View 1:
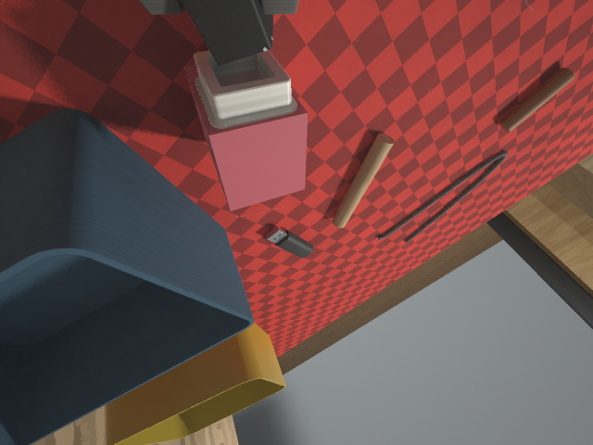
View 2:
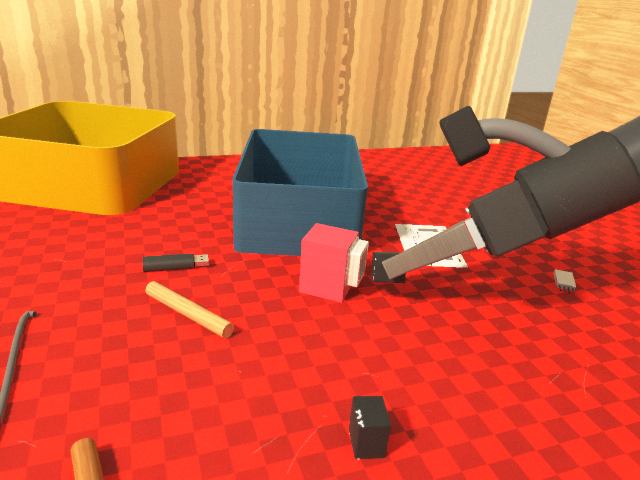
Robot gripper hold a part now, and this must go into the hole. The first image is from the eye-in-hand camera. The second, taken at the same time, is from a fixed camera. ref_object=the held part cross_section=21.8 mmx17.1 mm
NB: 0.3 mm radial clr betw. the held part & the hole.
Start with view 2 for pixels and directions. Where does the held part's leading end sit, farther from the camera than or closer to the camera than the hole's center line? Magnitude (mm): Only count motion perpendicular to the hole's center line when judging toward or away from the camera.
Closer, 3.6 mm

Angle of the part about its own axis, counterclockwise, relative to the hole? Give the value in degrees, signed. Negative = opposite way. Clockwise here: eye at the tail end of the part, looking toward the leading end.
-22

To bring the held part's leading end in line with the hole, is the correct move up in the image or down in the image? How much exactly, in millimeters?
Down, 0.2 mm

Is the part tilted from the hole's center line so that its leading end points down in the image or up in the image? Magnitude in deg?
Down, 10°

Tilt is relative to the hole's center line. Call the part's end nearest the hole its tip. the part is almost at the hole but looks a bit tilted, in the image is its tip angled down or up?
its tip is angled down.

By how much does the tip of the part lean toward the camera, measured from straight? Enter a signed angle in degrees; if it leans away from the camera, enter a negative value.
16°

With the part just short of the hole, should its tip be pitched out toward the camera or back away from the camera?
Back away from the camera
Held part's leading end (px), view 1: [246, 36]
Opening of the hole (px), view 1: [239, 65]
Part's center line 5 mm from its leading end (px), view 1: [239, 18]
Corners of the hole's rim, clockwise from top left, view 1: [205, 55], [255, 47], [276, 76], [221, 87]
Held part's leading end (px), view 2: [373, 266]
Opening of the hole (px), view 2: [363, 264]
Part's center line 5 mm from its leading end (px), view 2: [379, 266]
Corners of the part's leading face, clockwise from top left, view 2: [372, 251], [375, 253], [373, 282], [371, 278]
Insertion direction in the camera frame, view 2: [-0.94, -0.21, 0.26]
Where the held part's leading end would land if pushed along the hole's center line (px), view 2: [362, 263]
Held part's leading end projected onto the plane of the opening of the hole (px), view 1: [250, 66]

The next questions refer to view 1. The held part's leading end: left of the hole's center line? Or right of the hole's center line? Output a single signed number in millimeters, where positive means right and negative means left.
3.4

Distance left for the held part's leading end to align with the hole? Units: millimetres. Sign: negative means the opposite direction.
3.4
